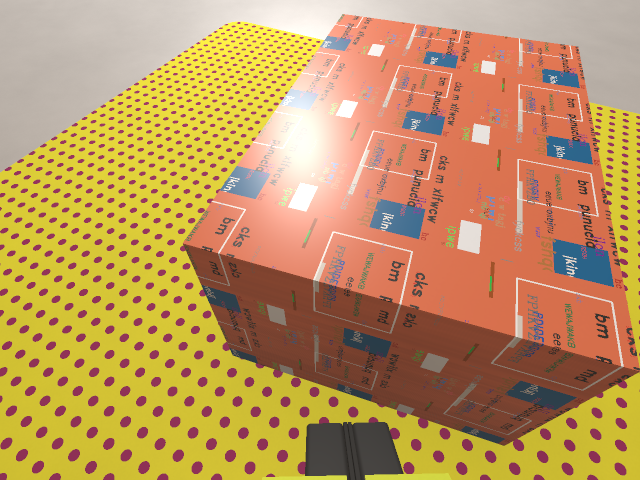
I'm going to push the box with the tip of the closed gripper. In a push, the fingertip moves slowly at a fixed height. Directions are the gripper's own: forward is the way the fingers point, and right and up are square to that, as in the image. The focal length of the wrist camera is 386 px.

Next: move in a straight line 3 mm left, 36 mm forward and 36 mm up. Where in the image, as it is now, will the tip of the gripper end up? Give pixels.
(332, 300)

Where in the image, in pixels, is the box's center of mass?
(410, 196)

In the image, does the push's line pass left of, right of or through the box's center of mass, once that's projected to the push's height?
Left of it

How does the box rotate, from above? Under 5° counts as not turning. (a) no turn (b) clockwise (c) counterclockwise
b

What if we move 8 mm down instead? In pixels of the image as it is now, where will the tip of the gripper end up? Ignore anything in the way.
(347, 457)
